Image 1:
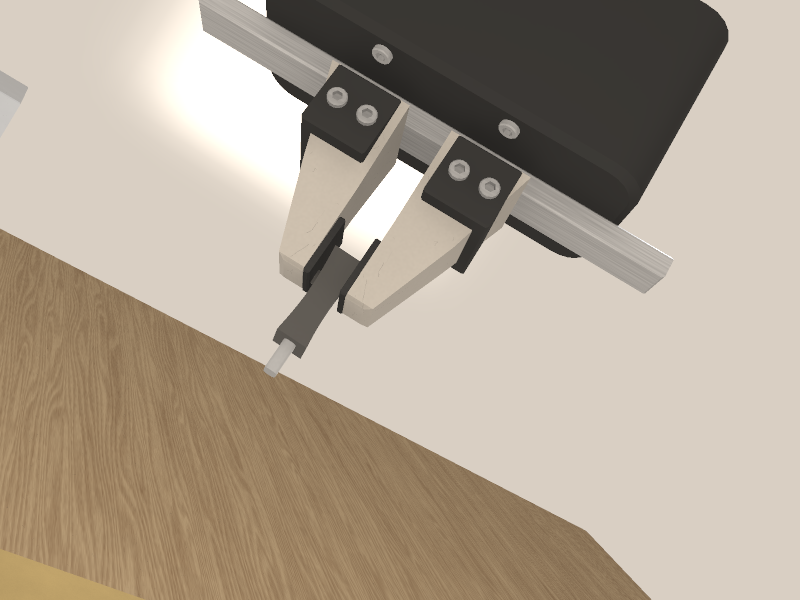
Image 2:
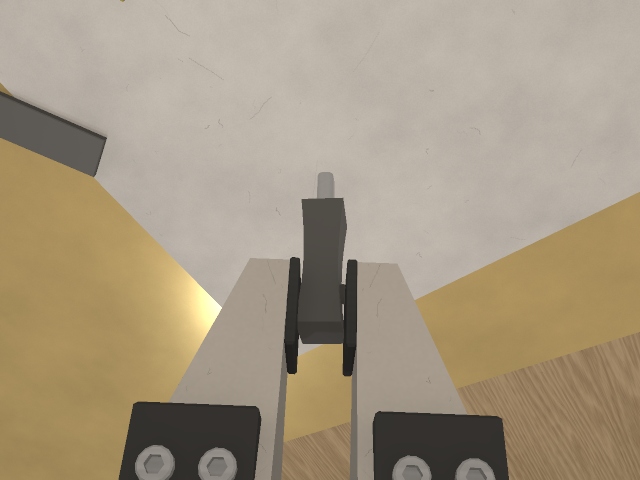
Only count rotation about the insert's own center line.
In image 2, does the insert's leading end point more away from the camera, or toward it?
away
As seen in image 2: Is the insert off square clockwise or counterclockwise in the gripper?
counterclockwise
